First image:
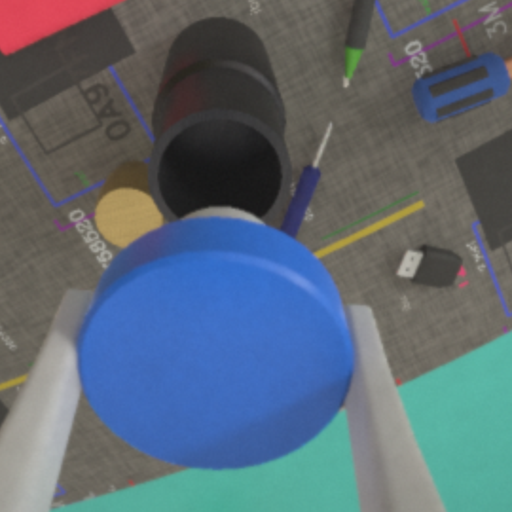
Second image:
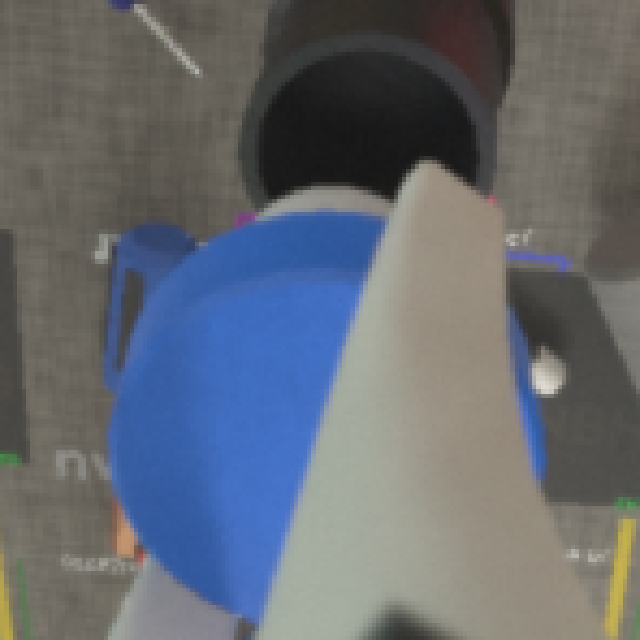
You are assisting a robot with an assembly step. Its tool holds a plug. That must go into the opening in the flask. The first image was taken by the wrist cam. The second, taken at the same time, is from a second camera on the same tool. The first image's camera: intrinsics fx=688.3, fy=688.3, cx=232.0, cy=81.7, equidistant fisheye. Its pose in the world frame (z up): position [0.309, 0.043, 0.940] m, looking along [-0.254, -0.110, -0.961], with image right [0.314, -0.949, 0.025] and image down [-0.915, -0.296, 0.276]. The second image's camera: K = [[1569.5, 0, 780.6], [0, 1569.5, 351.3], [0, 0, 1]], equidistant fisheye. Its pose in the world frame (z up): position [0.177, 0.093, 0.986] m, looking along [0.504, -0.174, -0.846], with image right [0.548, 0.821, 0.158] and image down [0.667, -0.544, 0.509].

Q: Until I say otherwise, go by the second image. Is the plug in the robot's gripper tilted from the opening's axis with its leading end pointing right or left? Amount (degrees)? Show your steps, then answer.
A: Leading end at (332, 282)
20 mm back along its center line: (329, 365)
If it were straight, that would be at (317, 365)
The difference has a component of 11.7 px right
At about 8.67 px/mm, that's 11.7 / 8.67 = 1.3 mm
Its back end leans asin(1.3 / 20) = 4° that way, so its leading end points left
Answer: Left, 4°
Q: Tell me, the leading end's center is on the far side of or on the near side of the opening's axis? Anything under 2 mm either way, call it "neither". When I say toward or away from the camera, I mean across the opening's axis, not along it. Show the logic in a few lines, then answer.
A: The second image: leading end at (332, 282), opening at (367, 156)
The first image: leading end at (220, 262), opening at (219, 178)
Let g be the gap along the axis, d the offset away from the second image's camera, and s the offset to the right in the second image
s ≈ -1.4 mm
In the second image it looks 16.2 mm out along the axis: 0.41 g + 0.91 d + 0.01 s = 16.2
In the first image it looks 18.4 mm out along the axis: 0.41 g - 0.31 d - 0.86 s = 18.4
Solving: g = 41.3 mm, d = -0.8 mm
Answer: neither
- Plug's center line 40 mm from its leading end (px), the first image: (214, 374)
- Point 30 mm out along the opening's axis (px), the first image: (221, 230)
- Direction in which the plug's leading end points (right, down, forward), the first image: [0.01, -0.22, 0.98]
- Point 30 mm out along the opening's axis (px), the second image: (350, 247)
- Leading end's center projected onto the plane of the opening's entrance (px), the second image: (359, 150)
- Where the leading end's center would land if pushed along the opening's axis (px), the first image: (219, 183)
